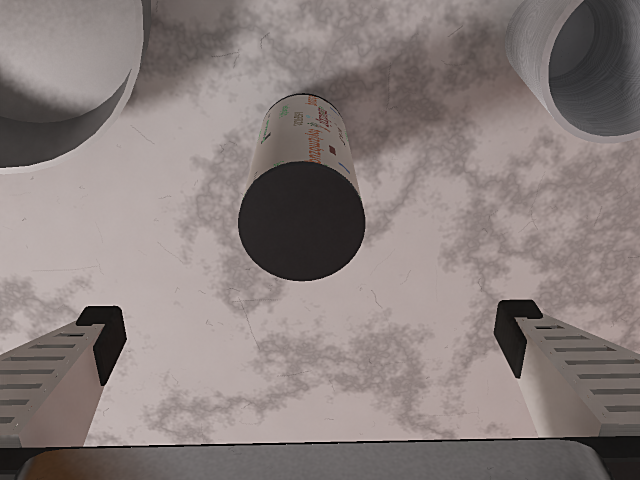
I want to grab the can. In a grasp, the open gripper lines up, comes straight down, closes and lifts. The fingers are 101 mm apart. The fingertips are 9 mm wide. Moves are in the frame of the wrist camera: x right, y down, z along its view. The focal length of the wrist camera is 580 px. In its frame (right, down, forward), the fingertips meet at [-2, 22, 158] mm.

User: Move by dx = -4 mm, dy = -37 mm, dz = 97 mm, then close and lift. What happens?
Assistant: It's held firmly, and lifts cleanly.

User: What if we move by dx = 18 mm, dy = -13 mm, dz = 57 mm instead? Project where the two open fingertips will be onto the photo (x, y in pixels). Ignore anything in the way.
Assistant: [225, 265] and [498, 261]
